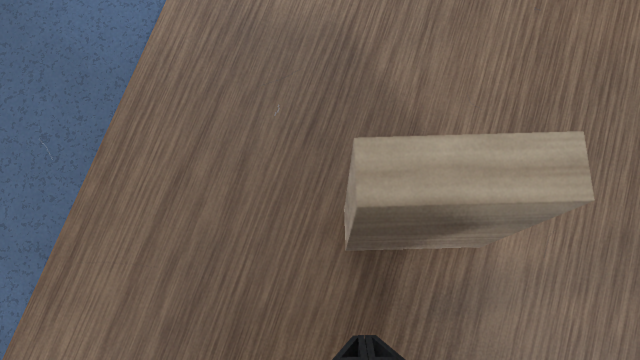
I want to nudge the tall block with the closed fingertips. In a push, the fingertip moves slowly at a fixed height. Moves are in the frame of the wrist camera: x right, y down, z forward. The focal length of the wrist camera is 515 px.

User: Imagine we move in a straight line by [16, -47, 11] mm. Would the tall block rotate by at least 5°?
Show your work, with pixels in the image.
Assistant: The push goes from [364, 345] to [410, 188].
In the image, it goes mostly up.
The center of mass is at [433, 206]. Projected to the push's height, it's at [418, 221].
The push's line passes left of the center of mass.
Pushing up, left of the center of mass, turns it clockwise.
Answer: Yes.

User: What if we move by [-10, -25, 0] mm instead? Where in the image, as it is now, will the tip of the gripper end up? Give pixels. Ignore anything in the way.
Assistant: [330, 261]
